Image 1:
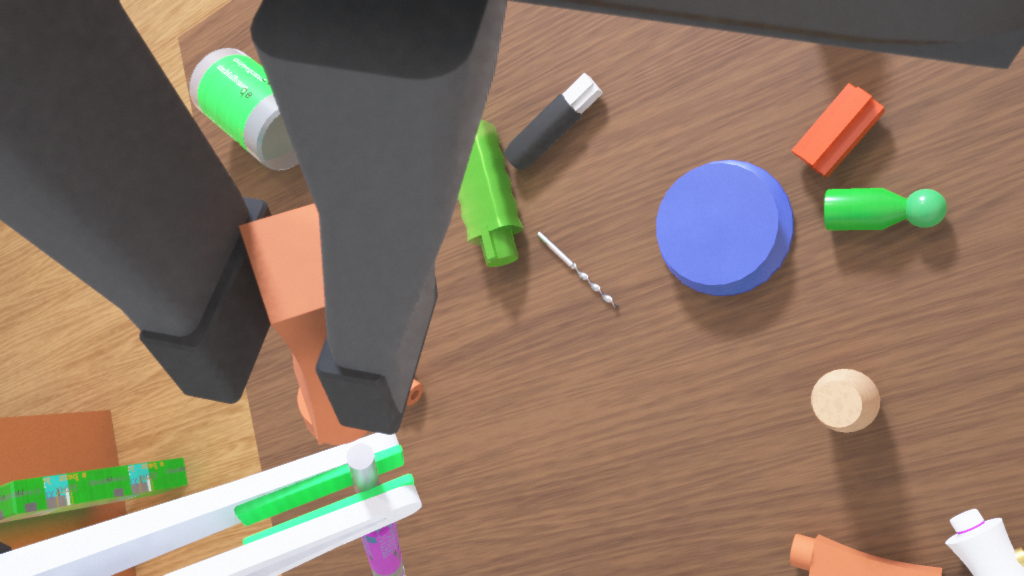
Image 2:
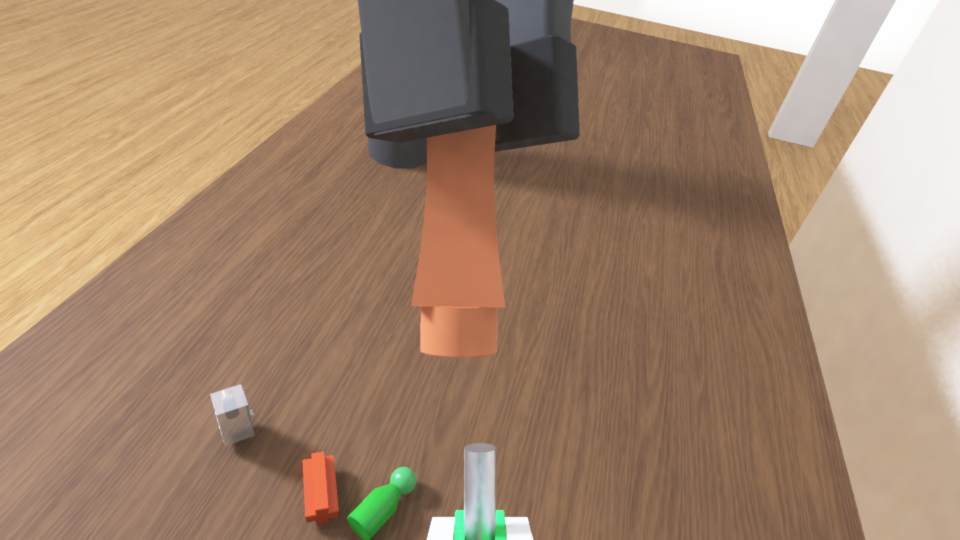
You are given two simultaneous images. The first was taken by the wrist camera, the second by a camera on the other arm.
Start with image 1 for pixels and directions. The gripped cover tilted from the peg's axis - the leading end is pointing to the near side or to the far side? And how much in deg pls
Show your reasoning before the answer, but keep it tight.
If it were straight, the gripped cover would be seen about 22° from end-on
It's seen about 22° from end-on
Its tail end leans 22 - 22 = 0°
So: 0 deg

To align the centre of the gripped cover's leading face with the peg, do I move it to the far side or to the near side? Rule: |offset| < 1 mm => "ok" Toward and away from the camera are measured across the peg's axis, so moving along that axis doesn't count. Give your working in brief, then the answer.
Image 1: leading end at [340, 411], peg at [360, 456]
Image 2: leading end at [458, 352], peg at [479, 447]
Let g be the gap along the axis, d the offset away from image 1's camera, and s the offset to the right in image 1
s ≈ -1.4 mm
In image 1 it looks 8.9 mm out along the axis: 0.33 g + 0.94 d + 0.01 s = 8.9
In image 2 it looks 15.8 mm out along the axis: 0.96 g + 0.02 d + 0.29 s = 15.8
Solving: g = 16.8 mm, d = 3.6 mm
So: near side

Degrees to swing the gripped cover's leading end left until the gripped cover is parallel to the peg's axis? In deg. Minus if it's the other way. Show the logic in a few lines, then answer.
Leading end at [340, 411]
50 mm back along its center line: [301, 278]
If it were straight, that would be at [303, 272]
The difference has a component of 3.0 px left
At about 7.7 px/mm, that's 3.0 / 7.7 = 0.4 mm
Its tail end leans asin(0.4 / 50) = 0° that way
So: 0
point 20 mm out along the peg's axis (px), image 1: [351, 420]
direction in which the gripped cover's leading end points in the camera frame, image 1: [-0.08, 0.49, 0.87]
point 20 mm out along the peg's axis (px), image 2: [479, 333]
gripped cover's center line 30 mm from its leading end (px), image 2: [461, 178]
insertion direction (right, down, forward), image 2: [0.00, 1.00, -0.01]
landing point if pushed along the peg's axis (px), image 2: [458, 449]
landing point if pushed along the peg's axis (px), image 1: [348, 442]
